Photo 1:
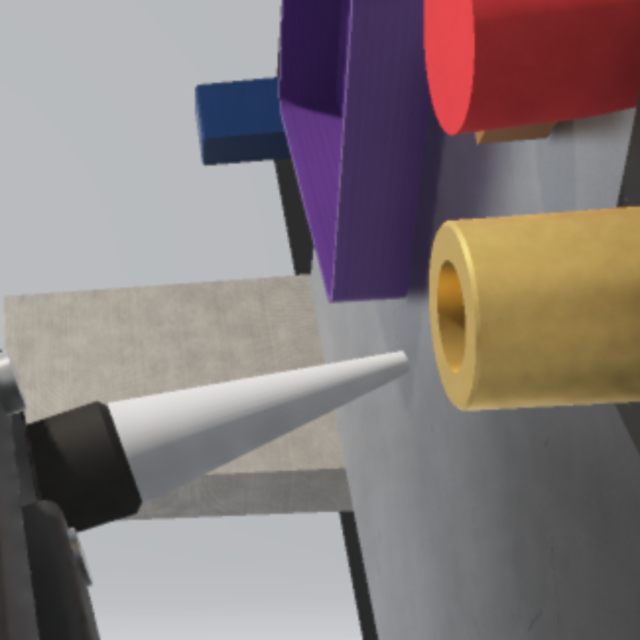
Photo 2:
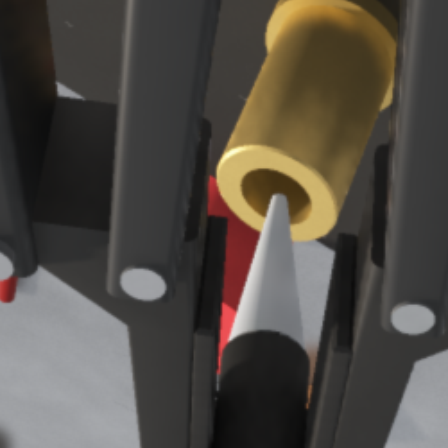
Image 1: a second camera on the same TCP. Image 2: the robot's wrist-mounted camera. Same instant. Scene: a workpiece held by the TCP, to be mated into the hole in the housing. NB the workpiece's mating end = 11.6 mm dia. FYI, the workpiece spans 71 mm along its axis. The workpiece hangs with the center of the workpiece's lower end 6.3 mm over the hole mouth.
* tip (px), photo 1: [405, 361]
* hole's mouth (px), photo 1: [451, 316]
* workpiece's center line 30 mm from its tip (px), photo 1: [132, 451]
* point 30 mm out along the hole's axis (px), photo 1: [170, 334]
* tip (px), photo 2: [279, 199]
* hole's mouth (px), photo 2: [276, 197]
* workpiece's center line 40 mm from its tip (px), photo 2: [261, 408]
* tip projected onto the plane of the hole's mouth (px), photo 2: [292, 169]
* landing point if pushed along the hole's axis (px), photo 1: [469, 357]

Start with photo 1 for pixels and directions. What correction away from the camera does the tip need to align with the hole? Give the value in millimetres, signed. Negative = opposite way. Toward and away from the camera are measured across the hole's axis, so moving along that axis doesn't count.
+6.3

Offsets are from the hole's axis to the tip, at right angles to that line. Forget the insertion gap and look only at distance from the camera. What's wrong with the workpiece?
Too close to the camera.

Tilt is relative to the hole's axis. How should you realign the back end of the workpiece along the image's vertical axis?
Tilt it up

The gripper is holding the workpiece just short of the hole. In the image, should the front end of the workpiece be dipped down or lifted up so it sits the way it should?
down

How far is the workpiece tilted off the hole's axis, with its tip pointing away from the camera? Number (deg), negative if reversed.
+1

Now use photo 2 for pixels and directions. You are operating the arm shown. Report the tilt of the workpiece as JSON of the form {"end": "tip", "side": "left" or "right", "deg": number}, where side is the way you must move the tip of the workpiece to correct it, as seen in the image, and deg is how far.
{"end": "tip", "side": "right", "deg": 13}

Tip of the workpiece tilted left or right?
Left
